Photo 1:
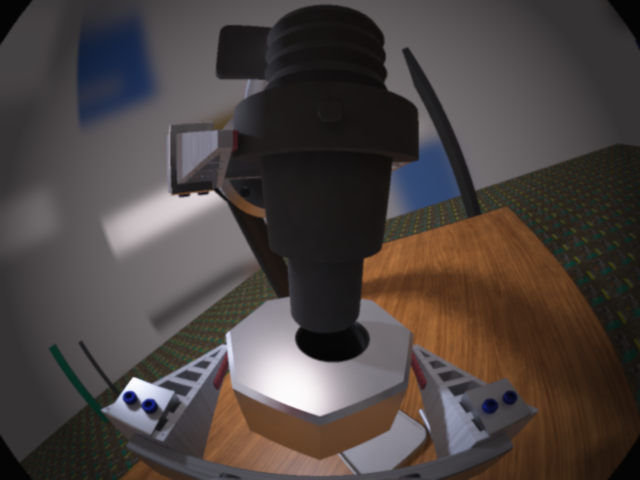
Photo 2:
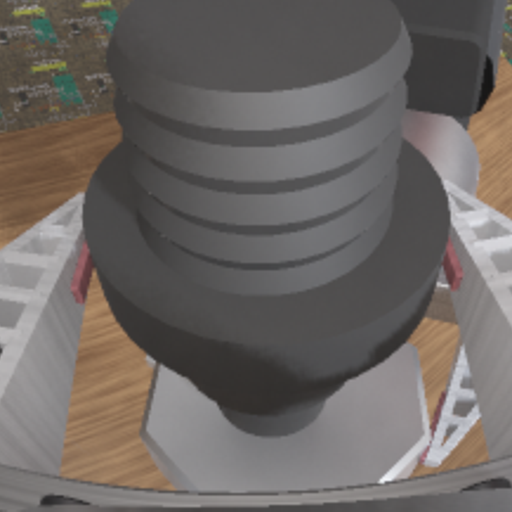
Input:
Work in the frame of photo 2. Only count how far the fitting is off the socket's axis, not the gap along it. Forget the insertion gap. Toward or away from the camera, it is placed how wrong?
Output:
Too much toward the camera
